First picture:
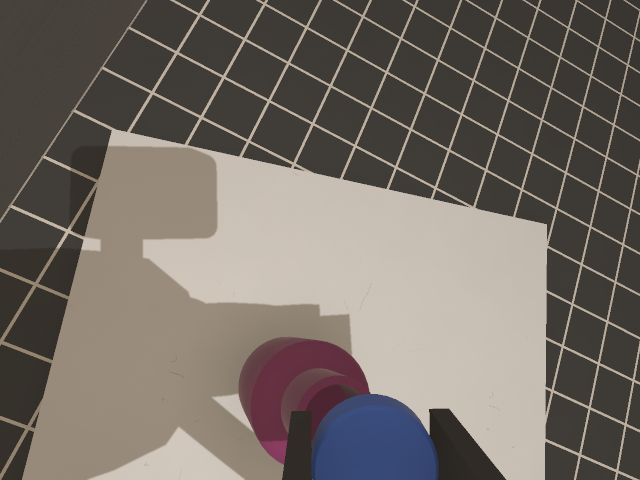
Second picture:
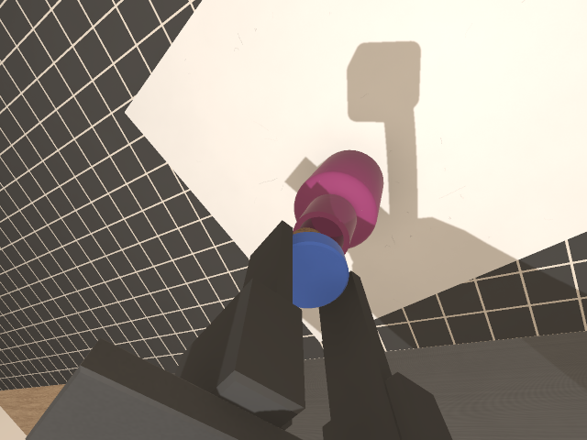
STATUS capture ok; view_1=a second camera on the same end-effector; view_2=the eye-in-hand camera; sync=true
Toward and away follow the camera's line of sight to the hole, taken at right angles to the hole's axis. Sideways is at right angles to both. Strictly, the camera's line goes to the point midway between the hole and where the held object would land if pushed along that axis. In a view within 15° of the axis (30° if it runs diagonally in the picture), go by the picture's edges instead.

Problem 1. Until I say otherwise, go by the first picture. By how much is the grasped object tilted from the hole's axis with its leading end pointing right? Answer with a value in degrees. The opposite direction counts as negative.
14

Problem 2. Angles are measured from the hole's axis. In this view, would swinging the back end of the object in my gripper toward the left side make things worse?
Yes

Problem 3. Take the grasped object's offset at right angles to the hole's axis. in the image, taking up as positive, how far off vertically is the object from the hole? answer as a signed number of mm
+1.0 mm

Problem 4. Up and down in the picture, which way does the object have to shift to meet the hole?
Down

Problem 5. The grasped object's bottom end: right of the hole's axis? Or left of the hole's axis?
right

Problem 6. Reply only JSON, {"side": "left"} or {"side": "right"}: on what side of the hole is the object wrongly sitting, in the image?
{"side": "right"}

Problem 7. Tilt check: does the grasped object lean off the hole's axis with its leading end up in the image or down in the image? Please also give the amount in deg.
up, 11 degrees

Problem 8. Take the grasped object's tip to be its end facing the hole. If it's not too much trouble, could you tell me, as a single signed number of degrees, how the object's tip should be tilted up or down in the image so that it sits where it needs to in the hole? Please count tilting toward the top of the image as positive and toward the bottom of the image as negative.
-11°
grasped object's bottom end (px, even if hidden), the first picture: (363, 425)
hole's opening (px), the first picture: (337, 421)
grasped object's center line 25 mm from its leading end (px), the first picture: (373, 463)
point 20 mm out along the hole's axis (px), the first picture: (356, 434)
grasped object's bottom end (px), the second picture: (306, 244)
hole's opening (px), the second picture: (320, 238)
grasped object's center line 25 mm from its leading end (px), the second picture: (308, 273)
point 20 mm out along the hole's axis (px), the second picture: (311, 256)
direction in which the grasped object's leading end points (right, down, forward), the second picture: [0.00, -0.43, 0.91]
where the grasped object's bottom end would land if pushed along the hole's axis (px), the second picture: (313, 233)
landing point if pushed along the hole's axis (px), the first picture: (350, 417)
